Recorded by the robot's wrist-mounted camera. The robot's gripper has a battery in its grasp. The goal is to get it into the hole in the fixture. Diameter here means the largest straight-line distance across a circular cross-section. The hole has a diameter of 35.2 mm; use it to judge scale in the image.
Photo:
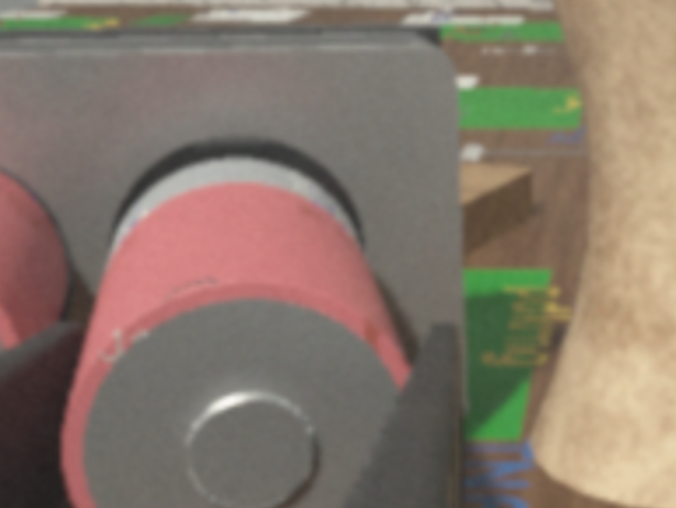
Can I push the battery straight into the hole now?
Yes. It's lined up and straight, so push it straight in.
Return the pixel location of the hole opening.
x=241, y=257
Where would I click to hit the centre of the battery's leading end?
x=239, y=280
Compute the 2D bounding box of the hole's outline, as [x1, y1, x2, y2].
[109, 135, 366, 374]
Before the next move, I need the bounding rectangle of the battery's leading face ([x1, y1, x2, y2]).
[108, 159, 363, 395]
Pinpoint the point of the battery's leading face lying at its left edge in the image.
x=109, y=290
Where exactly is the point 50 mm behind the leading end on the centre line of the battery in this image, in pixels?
x=248, y=408
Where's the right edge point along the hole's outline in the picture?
x=366, y=248
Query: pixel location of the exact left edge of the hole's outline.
x=109, y=267
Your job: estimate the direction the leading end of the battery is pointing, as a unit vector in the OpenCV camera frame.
[-0.29, -0.27, 0.92]
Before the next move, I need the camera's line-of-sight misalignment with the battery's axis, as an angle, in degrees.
15°
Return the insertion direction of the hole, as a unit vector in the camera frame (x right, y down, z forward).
[-0.29, -0.27, 0.92]
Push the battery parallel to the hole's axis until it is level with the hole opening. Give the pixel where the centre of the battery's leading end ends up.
x=238, y=257
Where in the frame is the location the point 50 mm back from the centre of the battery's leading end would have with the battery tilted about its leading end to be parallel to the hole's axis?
x=248, y=408
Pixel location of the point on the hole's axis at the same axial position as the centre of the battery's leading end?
x=243, y=280
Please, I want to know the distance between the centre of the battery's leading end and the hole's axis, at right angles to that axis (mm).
0.4 mm
